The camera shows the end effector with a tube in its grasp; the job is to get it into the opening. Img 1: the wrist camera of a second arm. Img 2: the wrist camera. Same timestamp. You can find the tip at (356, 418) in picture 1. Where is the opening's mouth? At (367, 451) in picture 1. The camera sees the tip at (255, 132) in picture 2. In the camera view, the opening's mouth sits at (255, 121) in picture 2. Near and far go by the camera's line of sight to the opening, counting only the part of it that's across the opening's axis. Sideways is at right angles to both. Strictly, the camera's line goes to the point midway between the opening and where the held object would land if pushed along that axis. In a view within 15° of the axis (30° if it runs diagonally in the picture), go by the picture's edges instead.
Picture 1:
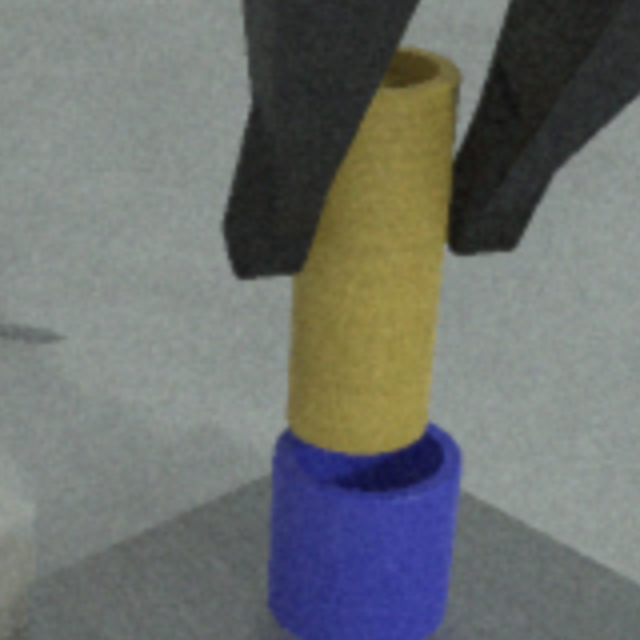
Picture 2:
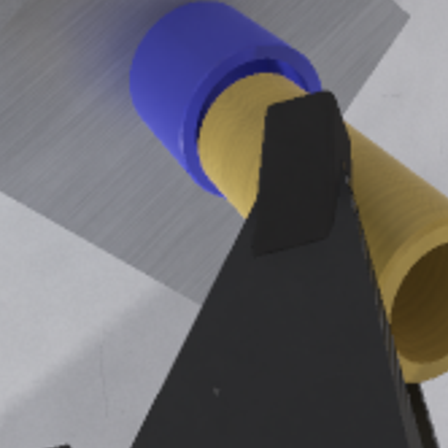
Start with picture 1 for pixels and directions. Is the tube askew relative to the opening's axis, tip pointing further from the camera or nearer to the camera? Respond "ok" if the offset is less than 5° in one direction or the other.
ok
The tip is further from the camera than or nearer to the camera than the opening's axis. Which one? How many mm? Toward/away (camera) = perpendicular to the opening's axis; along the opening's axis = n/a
3.6 mm nearer
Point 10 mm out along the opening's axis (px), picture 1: (372, 389)
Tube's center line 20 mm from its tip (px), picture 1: (365, 284)
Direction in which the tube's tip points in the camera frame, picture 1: [0.02, 0.79, 0.61]
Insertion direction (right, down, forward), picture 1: [0.02, 0.79, 0.61]
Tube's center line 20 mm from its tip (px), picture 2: (317, 189)
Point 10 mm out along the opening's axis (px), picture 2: (283, 145)
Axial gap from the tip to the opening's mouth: 7.3 mm
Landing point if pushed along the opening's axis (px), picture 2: (236, 115)
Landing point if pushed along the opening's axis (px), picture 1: (353, 463)
